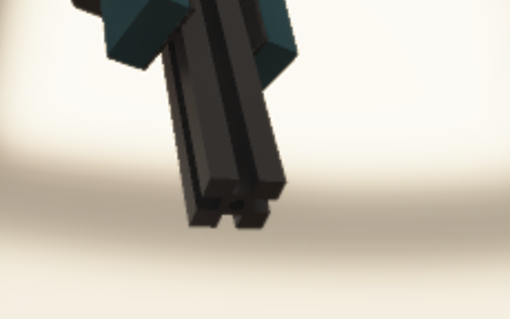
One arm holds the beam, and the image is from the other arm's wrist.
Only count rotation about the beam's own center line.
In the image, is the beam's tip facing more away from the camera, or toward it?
toward

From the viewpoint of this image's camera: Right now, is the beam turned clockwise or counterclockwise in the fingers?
counterclockwise

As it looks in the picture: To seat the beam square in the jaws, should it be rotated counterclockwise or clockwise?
clockwise
